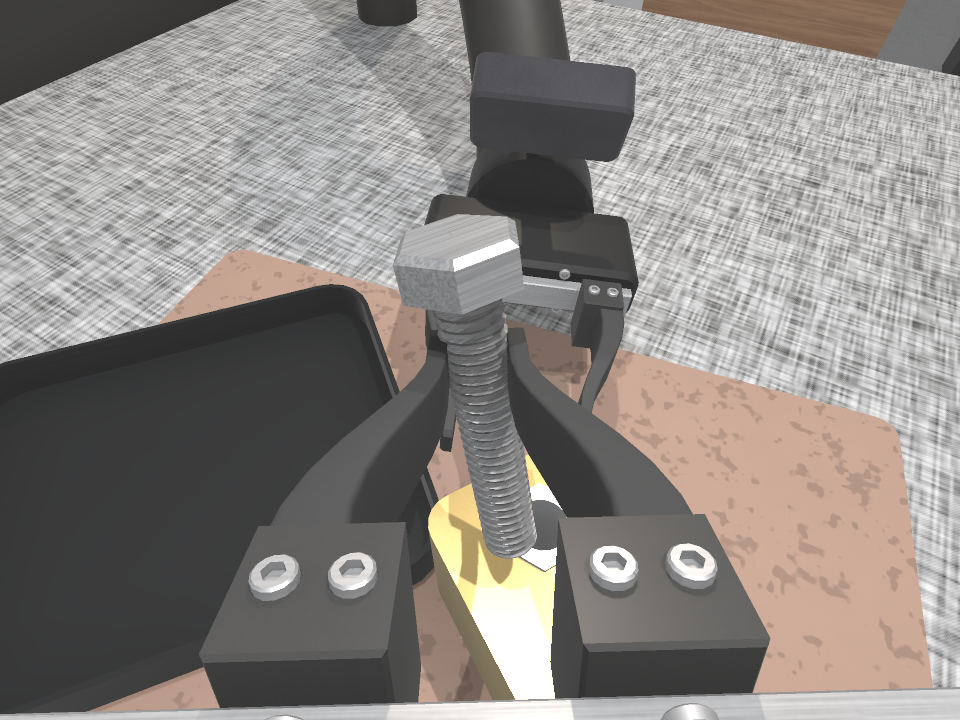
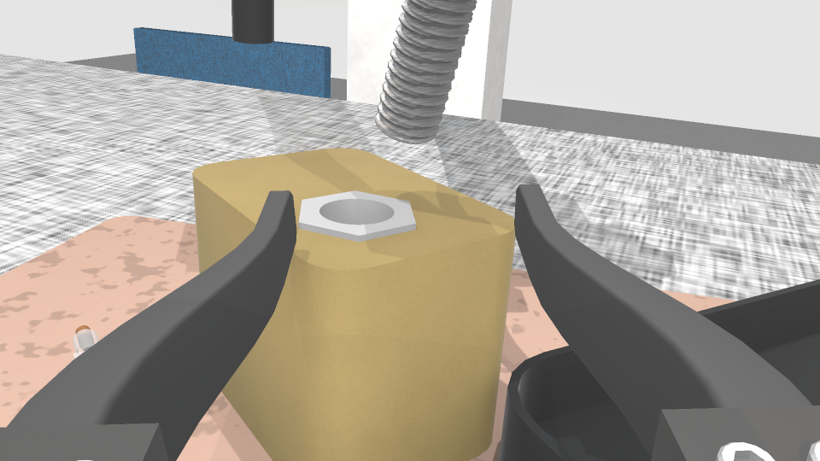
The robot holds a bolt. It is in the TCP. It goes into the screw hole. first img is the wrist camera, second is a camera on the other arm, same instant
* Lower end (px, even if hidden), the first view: (510, 537)
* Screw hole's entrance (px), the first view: (542, 524)
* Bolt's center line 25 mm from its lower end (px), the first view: (499, 477)
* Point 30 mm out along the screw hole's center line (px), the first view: (552, 483)
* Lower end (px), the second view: (405, 127)
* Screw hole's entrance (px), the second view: (356, 211)
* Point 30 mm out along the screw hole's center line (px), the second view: (359, 82)
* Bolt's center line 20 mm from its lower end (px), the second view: (426, 52)
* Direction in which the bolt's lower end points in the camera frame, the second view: [-0.23, 0.77, 0.60]
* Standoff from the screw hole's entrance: 1.75 cm
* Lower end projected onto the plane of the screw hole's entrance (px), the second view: (402, 196)
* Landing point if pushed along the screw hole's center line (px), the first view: (507, 558)
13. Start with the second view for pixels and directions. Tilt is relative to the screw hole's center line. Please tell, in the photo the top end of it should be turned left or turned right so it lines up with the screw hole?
left
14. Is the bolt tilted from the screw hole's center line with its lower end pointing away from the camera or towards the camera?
Away
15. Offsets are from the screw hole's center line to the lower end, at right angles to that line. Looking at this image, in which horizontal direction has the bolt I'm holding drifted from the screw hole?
To the right.
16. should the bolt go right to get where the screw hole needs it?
no
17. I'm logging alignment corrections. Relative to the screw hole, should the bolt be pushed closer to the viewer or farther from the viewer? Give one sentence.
It should be pushed closer to the viewer.
